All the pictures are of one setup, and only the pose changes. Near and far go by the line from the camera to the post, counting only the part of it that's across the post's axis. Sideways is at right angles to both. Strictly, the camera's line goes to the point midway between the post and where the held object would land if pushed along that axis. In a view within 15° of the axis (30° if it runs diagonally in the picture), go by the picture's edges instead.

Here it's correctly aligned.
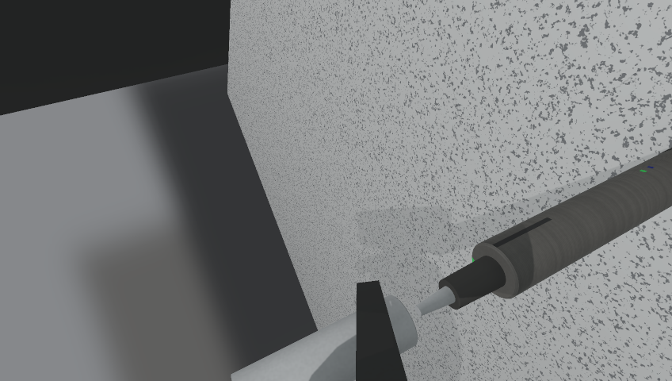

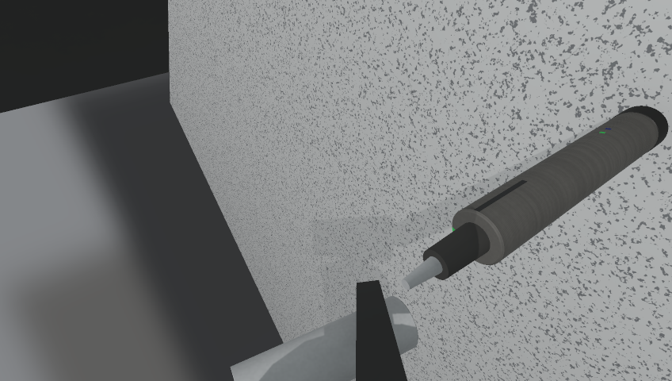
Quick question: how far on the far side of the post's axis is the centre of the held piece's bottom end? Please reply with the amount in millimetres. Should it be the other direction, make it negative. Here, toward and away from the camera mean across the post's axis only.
9.6
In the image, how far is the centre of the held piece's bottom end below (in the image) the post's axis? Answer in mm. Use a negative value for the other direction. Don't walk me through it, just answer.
6.3
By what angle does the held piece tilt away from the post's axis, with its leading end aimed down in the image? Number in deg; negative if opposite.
9
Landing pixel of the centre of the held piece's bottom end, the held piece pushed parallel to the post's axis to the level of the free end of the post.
[406, 318]
